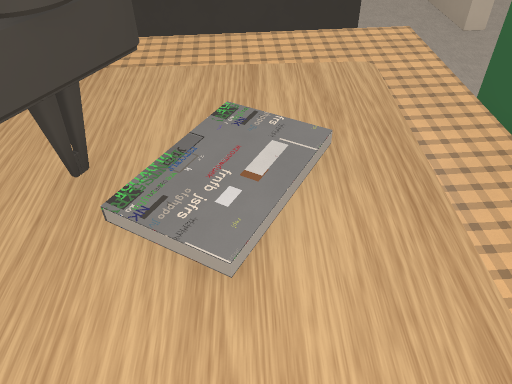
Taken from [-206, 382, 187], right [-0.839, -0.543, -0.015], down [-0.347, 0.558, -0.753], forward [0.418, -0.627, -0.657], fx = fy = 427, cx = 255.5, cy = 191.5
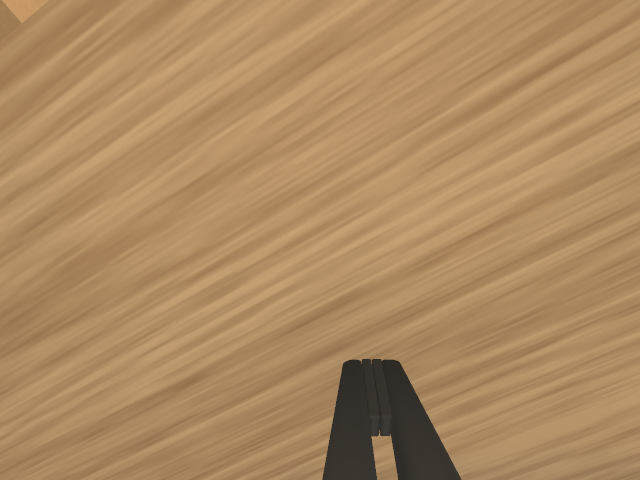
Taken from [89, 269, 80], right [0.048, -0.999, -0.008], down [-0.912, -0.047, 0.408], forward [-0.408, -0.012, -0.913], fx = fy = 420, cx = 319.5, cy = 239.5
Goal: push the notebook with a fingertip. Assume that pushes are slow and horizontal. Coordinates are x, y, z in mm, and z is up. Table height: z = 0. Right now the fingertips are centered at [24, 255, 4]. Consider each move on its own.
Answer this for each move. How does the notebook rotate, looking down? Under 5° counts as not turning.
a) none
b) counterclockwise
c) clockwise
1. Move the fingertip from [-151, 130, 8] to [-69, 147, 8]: b
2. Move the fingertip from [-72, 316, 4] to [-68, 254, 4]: a
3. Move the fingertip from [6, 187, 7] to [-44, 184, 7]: c
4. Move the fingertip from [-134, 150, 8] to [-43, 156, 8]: b
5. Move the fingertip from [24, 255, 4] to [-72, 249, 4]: b
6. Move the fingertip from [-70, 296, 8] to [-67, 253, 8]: a
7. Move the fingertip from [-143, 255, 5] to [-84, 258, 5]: c
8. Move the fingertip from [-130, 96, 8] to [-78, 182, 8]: b
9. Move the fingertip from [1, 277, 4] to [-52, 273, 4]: b
